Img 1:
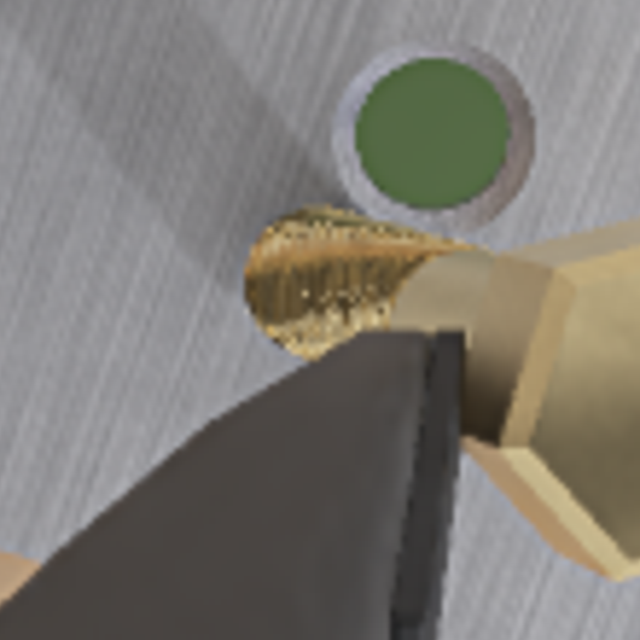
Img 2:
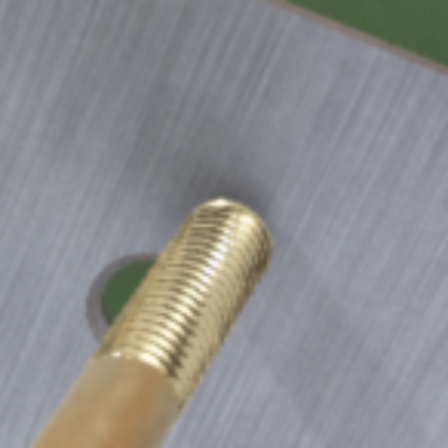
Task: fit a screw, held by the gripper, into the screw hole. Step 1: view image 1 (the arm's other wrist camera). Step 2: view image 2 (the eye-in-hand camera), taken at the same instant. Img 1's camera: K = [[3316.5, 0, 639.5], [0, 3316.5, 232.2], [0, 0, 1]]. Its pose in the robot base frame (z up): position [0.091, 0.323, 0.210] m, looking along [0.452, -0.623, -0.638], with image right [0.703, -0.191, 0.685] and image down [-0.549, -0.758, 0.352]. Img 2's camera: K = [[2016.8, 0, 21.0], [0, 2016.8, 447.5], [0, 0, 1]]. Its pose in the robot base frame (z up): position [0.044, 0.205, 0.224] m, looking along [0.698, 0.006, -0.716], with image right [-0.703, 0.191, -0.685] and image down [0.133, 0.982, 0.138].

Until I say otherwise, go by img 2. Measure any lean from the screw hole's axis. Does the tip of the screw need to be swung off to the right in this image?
No.
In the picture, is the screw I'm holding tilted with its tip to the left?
No
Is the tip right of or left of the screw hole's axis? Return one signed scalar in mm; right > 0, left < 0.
7.2
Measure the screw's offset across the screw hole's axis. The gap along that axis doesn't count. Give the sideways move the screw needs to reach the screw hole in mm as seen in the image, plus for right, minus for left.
-7.2 mm
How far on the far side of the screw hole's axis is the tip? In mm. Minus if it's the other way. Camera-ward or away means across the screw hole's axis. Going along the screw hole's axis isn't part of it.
-9.8
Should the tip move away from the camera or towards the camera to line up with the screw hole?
away
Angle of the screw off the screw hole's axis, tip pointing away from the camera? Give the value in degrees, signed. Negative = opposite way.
-7.9
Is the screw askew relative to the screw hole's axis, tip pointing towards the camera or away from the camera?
towards
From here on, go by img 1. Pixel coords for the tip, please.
x=313, y=280
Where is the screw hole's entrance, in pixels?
x=434, y=139
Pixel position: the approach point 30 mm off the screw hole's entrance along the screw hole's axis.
x=474, y=230
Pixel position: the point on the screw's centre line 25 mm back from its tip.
x=431, y=321
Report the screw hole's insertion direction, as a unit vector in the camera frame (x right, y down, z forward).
[-0.13, -0.20, 0.97]
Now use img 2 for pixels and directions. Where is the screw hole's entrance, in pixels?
x=148, y=311
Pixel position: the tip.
x=228, y=241
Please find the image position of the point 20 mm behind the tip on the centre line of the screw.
x=168, y=335
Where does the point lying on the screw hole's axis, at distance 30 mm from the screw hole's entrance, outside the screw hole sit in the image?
x=122, y=441
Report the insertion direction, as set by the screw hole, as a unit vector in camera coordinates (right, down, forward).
[0.13, -0.47, 0.87]
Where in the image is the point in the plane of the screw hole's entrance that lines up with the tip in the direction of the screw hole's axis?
x=229, y=236
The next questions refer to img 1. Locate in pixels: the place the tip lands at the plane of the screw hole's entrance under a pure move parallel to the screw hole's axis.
x=312, y=276
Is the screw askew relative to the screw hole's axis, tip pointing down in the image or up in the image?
down
